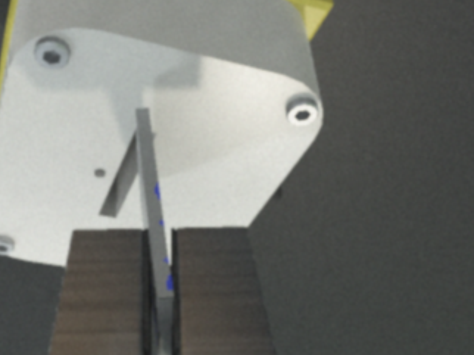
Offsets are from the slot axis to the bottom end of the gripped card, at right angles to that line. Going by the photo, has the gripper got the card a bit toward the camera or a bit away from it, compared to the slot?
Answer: A bit toward the camera, 10 mm.
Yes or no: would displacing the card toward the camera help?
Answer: No
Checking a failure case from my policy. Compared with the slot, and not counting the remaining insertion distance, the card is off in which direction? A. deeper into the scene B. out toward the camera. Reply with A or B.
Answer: B
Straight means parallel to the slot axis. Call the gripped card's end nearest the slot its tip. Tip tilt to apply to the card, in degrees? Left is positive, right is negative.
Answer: -5°
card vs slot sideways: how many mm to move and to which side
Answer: 3 mm, left
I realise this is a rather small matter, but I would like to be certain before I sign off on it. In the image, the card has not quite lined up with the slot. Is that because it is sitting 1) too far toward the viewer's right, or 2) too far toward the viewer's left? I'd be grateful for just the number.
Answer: 1
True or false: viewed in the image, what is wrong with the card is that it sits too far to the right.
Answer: True
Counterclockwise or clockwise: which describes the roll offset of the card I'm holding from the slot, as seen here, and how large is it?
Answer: Counterclockwise, 19°.
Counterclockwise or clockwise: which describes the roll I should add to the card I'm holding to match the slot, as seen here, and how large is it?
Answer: Clockwise, 19°.
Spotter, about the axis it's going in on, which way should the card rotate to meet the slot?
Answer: Clockwise
